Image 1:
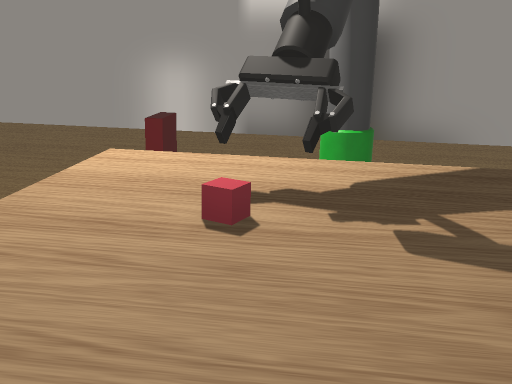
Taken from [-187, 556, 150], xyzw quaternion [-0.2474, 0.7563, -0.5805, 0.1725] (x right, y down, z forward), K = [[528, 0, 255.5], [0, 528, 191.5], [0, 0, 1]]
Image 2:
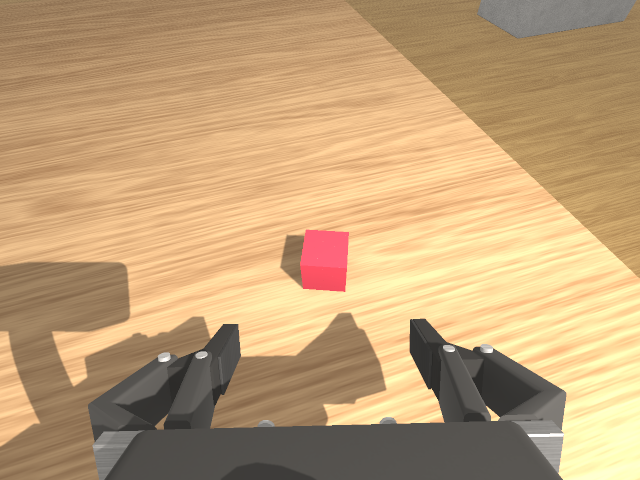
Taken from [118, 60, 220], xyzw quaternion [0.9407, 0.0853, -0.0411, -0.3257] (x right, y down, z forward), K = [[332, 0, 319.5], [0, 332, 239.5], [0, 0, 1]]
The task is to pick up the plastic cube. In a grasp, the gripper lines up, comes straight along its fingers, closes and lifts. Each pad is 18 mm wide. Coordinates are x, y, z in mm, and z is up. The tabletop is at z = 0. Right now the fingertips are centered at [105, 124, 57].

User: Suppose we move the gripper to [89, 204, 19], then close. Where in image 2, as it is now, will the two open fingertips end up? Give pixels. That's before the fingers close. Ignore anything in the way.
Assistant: [266, 252] and [381, 249]

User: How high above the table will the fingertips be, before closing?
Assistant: 19 mm

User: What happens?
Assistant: It's held firmly, and lifts cleanly.

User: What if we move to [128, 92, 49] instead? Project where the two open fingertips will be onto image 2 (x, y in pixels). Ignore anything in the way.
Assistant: [269, 421] and [457, 416]

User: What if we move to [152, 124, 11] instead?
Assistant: [331, 383] and [475, 379]

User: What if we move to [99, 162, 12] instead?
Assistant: [264, 311] and [389, 307]

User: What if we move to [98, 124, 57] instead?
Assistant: [226, 338] and [395, 333]
